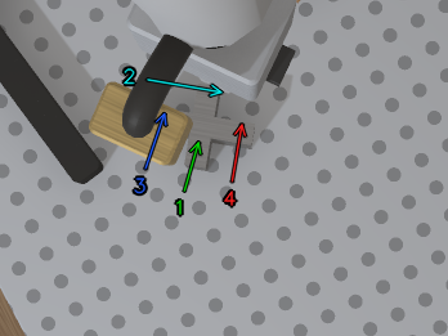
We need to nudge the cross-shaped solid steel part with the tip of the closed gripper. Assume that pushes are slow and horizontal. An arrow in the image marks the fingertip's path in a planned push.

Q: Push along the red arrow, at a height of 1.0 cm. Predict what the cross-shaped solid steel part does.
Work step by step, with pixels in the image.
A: The push goes from [232, 181] to [241, 125].
In the image, it goes mostly up.
The center of mass is at [202, 128].
The push's line passes right of the center of mass.
Pushing up, right of the center of mass, turns it counterclockwise.
Answer: It slides, and turns counterclockwise by about 35° (seen from above).
